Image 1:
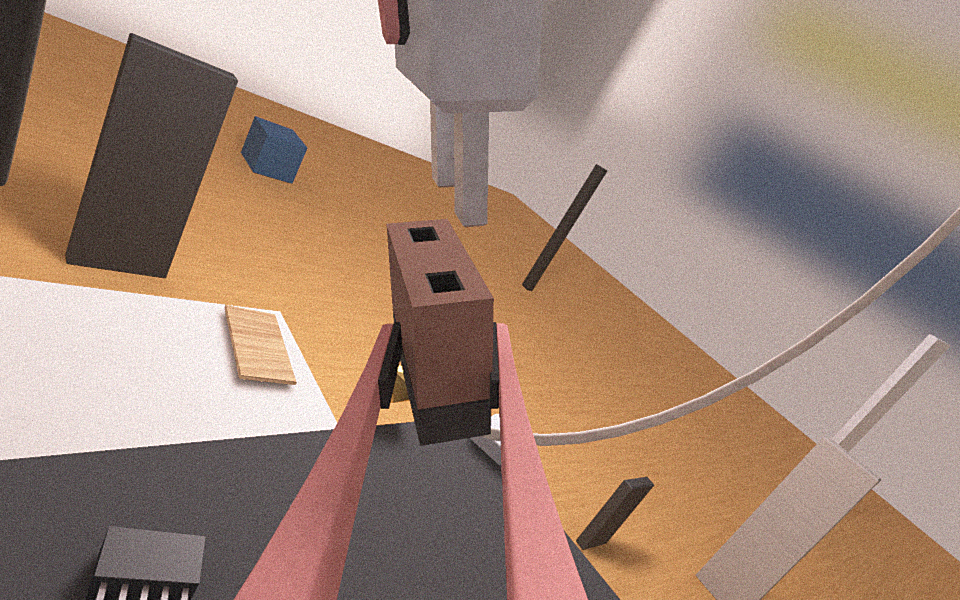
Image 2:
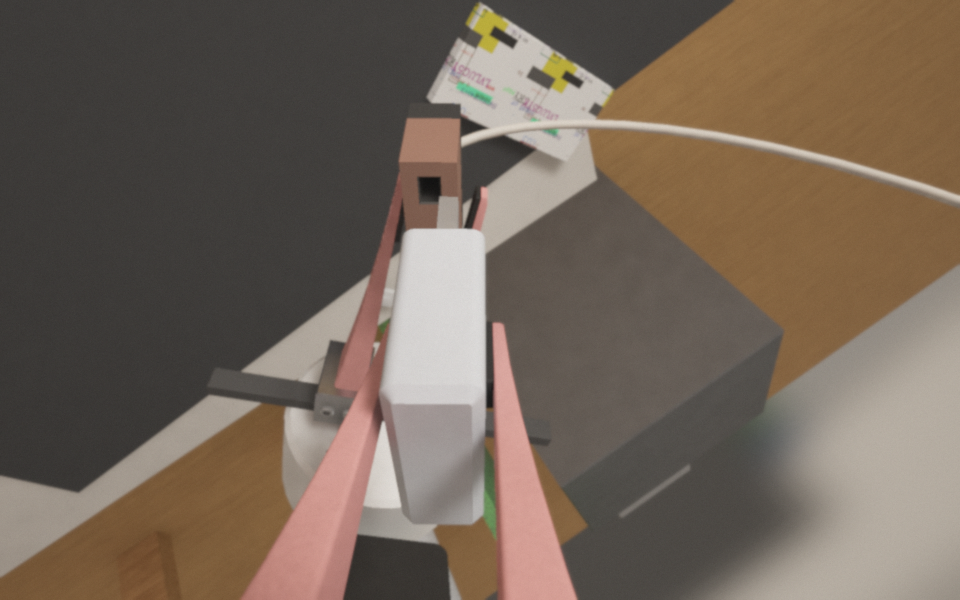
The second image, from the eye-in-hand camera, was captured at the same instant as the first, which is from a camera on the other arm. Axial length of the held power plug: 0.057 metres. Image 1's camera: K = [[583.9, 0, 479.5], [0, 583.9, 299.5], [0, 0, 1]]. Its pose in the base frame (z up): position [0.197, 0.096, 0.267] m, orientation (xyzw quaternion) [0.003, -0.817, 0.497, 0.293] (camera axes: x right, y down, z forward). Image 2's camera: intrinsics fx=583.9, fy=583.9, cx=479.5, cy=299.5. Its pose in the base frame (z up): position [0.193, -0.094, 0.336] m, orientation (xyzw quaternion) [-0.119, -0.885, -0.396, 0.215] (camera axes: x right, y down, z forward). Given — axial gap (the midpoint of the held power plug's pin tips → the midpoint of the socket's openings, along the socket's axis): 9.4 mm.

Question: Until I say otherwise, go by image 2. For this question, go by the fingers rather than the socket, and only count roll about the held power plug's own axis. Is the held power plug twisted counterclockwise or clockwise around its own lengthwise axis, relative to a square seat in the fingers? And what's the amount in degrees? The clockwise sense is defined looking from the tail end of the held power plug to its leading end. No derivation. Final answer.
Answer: 0.0°
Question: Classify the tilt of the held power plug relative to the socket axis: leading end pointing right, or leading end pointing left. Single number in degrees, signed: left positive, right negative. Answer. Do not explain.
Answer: +0.3
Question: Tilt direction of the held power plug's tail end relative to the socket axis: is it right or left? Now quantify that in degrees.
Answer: right, 0.3°
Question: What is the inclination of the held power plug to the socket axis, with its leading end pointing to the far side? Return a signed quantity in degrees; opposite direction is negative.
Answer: +0.2
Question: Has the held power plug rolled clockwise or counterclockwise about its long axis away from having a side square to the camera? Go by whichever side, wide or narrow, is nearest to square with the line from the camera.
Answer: counterclockwise
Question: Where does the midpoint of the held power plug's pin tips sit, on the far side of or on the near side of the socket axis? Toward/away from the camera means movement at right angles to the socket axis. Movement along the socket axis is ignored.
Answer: near side
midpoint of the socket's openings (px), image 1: [432, 255]
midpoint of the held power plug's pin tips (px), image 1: [456, 200]
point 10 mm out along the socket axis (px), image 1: [431, 203]
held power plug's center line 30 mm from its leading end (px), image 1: [455, 16]
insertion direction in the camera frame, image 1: [-0.01, 0.88, 0.47]
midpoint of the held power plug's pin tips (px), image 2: [450, 246]
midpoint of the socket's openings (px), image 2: [432, 228]
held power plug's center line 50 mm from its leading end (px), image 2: [440, 433]
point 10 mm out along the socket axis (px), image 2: [429, 254]
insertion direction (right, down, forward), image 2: [0.01, -0.71, 0.70]
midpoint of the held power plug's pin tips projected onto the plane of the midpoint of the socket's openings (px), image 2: [452, 221]
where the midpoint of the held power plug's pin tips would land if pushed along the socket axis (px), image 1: [457, 248]
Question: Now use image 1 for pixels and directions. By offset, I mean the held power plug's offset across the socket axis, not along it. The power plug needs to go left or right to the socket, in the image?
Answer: Left
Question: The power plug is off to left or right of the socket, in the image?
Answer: Right
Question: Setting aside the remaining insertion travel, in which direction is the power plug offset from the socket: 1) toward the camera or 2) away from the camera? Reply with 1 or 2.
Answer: 2
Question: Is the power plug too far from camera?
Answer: Yes
